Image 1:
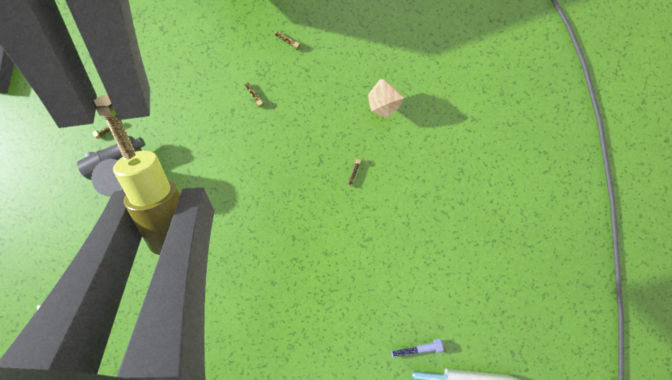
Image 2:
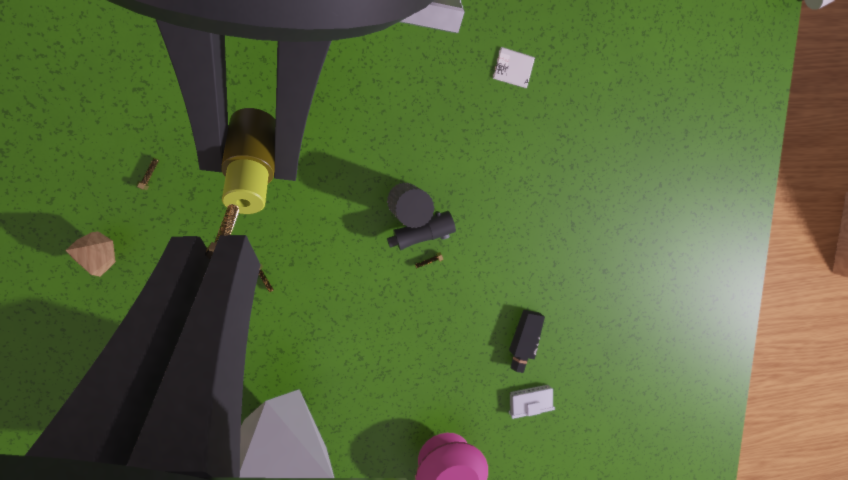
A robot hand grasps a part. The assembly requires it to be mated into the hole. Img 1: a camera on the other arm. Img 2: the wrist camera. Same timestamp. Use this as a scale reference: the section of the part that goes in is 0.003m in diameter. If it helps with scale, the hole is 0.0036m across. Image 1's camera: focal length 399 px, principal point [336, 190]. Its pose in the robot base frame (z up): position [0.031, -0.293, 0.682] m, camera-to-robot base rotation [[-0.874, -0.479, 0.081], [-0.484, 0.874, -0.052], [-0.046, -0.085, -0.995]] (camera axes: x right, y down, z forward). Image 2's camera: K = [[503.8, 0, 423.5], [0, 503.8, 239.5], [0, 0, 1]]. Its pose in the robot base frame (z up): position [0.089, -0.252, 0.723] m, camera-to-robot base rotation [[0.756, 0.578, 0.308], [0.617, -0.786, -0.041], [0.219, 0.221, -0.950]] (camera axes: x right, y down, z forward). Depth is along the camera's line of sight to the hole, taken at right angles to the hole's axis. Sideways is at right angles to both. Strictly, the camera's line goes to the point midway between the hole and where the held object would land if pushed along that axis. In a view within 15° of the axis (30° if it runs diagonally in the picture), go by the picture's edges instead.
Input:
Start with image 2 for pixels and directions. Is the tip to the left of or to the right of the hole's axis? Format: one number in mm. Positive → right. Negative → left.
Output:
-2.3
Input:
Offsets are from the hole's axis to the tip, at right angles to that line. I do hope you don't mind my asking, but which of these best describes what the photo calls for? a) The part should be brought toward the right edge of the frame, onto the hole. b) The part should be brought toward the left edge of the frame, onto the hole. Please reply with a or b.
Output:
a
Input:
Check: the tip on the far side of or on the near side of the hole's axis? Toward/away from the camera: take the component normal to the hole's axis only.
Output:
Near side
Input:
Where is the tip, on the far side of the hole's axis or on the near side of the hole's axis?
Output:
Near side
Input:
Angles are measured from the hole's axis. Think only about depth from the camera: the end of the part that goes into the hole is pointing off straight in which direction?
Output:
Away from the camera
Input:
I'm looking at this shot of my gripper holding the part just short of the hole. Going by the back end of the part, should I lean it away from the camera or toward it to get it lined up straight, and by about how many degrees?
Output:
Away from the camera, 6°
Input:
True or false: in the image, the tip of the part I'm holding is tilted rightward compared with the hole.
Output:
True
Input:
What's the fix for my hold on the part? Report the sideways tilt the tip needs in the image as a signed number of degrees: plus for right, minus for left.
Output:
-8°
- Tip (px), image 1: [129, 155]
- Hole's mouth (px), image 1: [134, 161]
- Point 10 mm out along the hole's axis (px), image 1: [118, 128]
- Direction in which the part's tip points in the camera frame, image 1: [-0.04, 0.69, 0.73]
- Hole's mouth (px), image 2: [243, 203]
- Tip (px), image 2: [233, 207]
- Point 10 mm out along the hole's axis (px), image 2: [239, 234]
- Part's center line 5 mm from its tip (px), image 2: [228, 222]
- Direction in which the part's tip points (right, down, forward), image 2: [0.01, -0.76, 0.65]
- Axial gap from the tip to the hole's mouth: 4.3 mm
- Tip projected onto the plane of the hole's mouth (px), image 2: [235, 194]
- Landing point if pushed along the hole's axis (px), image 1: [136, 169]
